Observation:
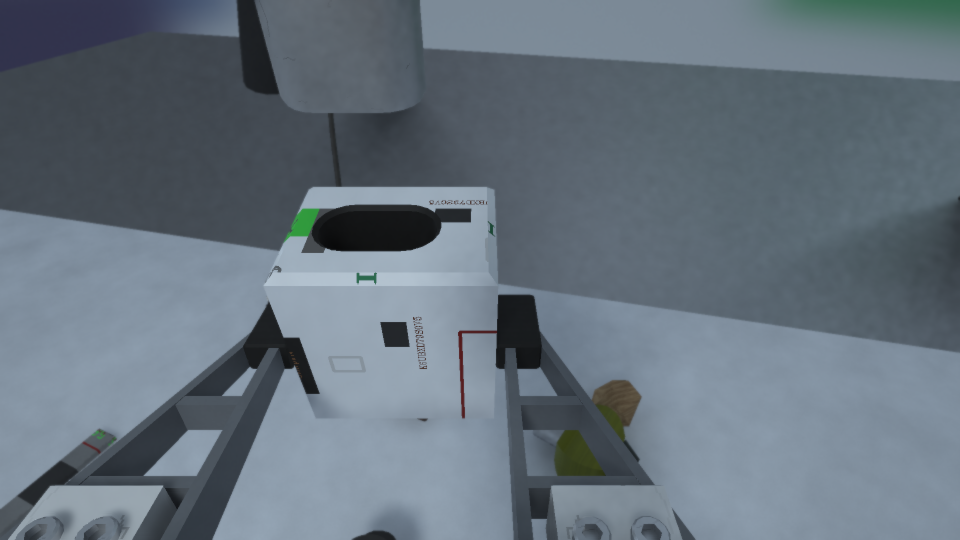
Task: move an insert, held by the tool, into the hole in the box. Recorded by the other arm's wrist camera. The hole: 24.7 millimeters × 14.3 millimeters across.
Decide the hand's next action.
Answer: It's lined up and straight, so guide it straight in.
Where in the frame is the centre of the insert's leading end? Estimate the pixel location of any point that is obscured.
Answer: [355, 96]
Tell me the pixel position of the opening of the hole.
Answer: [377, 226]
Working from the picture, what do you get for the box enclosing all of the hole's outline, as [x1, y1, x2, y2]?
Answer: [317, 207, 436, 248]
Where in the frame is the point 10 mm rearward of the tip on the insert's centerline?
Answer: [344, 34]
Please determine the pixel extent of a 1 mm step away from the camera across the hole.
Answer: 2.8
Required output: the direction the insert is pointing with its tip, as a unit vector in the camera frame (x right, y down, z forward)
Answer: [0.00, 0.75, 0.66]
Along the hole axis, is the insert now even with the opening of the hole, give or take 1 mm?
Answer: No
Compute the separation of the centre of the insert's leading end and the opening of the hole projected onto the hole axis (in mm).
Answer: 27.6
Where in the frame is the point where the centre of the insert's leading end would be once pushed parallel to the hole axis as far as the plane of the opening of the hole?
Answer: [377, 226]
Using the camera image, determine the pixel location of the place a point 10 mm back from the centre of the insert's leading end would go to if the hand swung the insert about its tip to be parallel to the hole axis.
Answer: [344, 34]
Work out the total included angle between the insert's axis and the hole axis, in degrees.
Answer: 0
